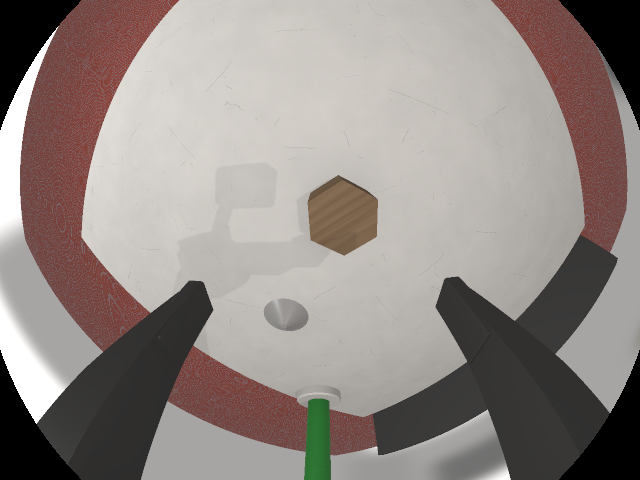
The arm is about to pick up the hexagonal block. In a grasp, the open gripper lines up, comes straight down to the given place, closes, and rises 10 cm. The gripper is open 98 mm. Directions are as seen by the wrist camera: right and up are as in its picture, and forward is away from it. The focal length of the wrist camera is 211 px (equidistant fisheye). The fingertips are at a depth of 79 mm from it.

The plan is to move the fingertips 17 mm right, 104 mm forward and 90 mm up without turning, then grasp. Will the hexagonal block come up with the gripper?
No

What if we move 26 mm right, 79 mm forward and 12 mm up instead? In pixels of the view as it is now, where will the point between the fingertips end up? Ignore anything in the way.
(355, 254)

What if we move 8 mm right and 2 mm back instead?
(344, 301)

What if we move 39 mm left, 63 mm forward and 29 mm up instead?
(266, 231)

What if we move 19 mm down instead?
(324, 344)

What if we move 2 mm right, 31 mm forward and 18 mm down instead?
(326, 316)

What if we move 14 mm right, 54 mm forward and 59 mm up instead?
(343, 184)

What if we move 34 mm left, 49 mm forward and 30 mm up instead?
(266, 230)

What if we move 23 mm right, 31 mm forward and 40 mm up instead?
(365, 208)
